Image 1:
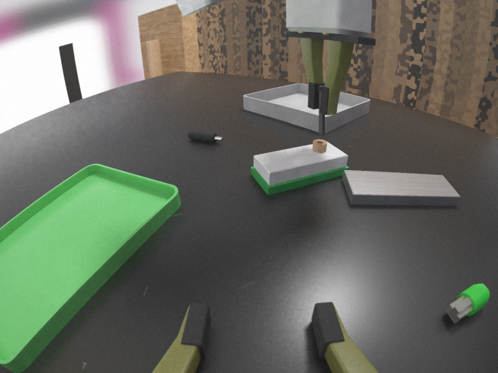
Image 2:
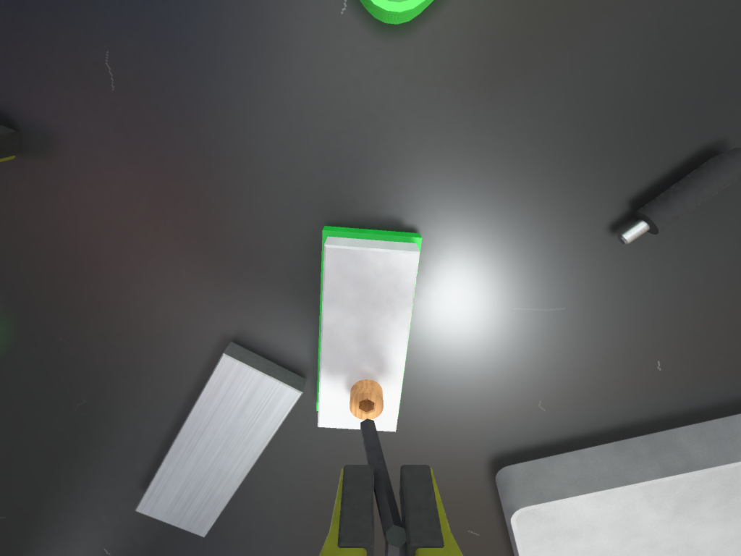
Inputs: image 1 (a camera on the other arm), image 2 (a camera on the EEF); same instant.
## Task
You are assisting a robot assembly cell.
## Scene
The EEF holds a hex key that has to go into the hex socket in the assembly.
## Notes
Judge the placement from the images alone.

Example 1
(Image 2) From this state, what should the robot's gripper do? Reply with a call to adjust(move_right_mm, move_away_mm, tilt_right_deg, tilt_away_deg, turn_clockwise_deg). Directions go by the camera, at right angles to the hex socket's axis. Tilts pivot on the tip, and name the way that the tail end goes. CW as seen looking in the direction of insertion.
adjust(-0.3, -1.4, -11, -3, 5)

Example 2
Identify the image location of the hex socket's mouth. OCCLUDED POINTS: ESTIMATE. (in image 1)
(320, 142)

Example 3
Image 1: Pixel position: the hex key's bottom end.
(321, 134)

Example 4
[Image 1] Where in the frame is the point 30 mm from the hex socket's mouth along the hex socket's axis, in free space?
(322, 113)

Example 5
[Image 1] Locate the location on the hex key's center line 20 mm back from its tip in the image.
(321, 114)

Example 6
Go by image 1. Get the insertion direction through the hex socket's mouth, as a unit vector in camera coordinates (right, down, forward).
[0.02, 0.84, 0.54]

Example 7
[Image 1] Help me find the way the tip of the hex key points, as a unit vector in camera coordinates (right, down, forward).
[0.06, 0.93, 0.36]

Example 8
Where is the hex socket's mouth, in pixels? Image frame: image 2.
(366, 406)

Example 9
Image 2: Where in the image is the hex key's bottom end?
(367, 423)

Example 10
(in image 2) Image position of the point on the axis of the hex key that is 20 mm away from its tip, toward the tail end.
(377, 467)

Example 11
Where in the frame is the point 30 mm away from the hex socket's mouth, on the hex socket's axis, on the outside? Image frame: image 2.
(365, 467)

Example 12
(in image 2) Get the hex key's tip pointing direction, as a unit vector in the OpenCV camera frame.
[-0.20, -0.40, 0.89]

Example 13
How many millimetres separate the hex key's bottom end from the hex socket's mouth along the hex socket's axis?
8.3 mm

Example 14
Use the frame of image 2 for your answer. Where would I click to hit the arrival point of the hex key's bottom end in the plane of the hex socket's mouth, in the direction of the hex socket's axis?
(367, 409)

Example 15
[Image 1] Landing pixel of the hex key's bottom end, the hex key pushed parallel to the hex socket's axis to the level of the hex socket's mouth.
(320, 141)
